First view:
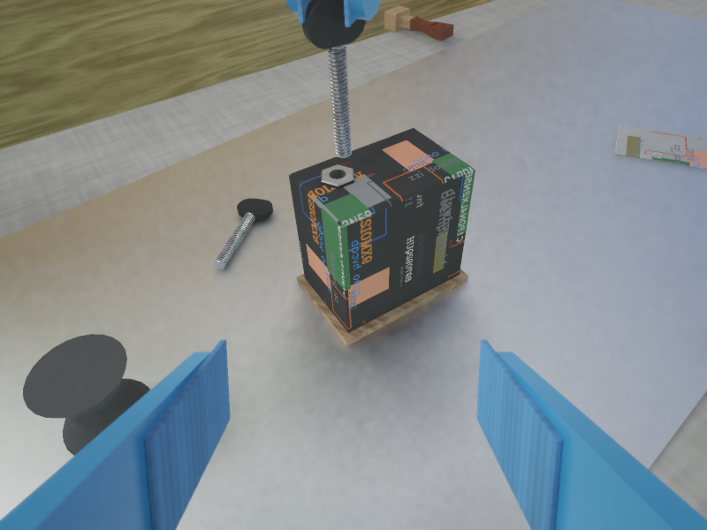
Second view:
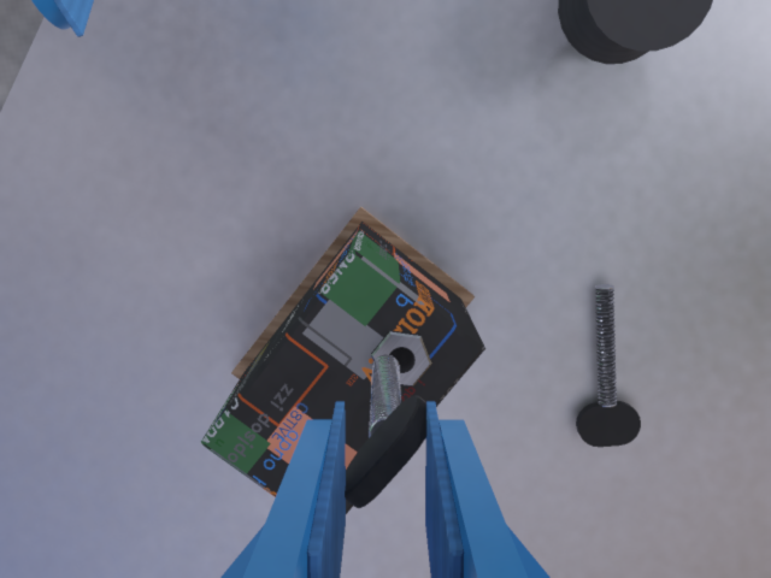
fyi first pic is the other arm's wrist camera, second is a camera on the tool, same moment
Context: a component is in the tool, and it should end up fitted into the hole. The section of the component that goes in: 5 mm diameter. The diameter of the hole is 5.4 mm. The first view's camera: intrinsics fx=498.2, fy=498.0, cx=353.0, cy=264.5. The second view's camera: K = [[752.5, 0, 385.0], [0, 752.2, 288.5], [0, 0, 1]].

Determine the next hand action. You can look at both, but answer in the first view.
Move the component 2.3 mm left and 2.3 mm farther from the camera. Then slide it straight in.
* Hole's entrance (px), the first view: [337, 174]
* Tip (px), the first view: [343, 153]
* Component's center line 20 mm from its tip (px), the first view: [339, 90]
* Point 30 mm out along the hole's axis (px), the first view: [330, 82]
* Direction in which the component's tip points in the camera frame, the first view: [0.04, 0.71, 0.70]
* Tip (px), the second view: [385, 367]
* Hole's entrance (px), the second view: [401, 360]
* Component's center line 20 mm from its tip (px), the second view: [385, 404]
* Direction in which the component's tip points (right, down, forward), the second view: [0.00, -0.19, 0.98]
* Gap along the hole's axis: 8.7 mm
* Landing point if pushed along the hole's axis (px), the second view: [385, 354]
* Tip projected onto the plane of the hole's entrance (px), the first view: [345, 177]
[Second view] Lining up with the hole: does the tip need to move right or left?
Right
